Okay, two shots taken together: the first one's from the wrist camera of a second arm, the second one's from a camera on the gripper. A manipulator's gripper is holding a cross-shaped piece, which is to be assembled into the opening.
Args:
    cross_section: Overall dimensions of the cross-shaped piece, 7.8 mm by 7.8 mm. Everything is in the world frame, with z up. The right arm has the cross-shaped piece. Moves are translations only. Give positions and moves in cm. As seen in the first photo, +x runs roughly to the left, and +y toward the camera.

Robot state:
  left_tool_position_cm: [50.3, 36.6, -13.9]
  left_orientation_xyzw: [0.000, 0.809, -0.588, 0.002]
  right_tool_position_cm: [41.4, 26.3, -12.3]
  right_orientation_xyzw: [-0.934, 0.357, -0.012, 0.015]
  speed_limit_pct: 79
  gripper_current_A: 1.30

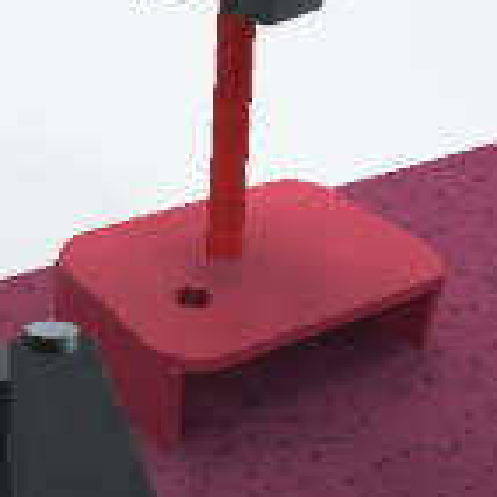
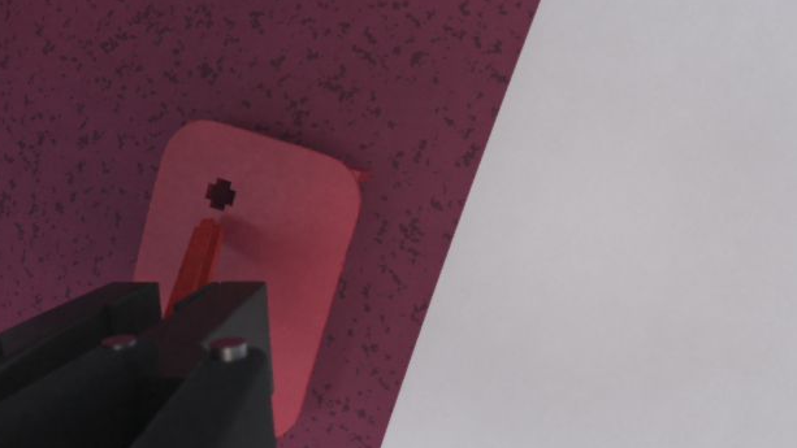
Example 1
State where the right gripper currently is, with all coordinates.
[41.4, 26.3, -12.3]
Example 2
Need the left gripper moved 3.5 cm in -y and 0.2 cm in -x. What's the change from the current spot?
[-0.2, -3.5, 0.0]
